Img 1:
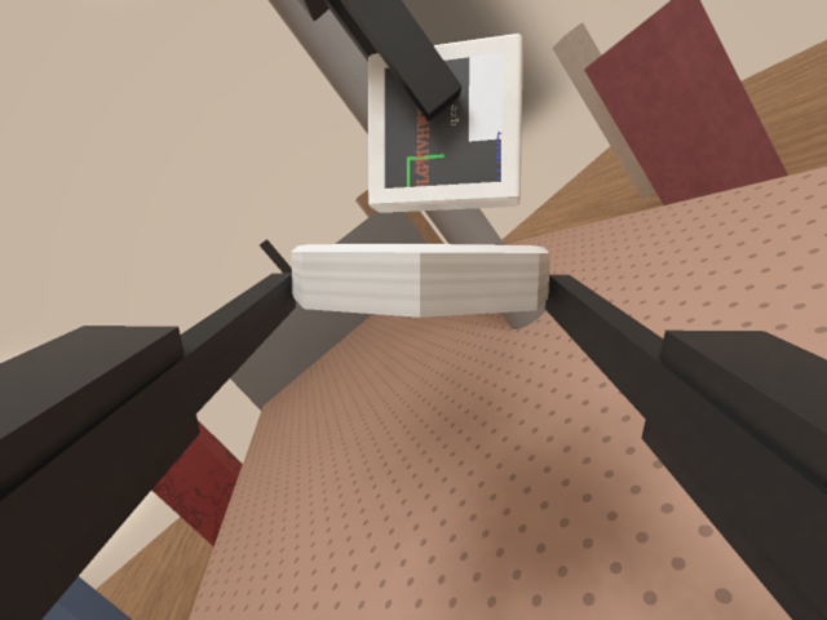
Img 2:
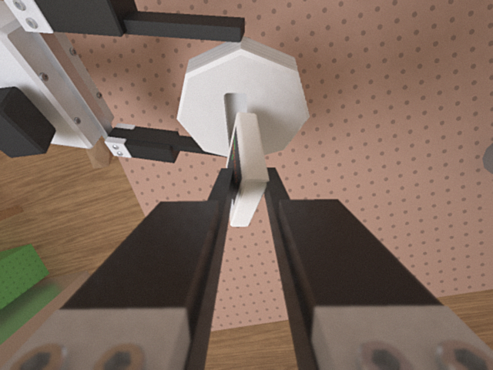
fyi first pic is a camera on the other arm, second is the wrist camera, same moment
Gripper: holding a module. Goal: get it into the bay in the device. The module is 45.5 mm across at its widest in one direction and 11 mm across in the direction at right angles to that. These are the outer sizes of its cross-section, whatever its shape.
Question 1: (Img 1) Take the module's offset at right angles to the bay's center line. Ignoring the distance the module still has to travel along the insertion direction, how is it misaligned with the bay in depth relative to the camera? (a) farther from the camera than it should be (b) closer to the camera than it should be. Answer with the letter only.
a

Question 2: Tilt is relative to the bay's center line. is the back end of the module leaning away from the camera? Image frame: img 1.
yes

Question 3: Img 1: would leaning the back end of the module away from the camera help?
no

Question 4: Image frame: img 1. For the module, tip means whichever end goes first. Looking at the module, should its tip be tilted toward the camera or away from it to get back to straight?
away

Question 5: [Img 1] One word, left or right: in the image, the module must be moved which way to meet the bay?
left

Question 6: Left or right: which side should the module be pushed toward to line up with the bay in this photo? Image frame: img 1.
left

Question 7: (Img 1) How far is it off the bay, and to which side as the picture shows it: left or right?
2 mm to the right
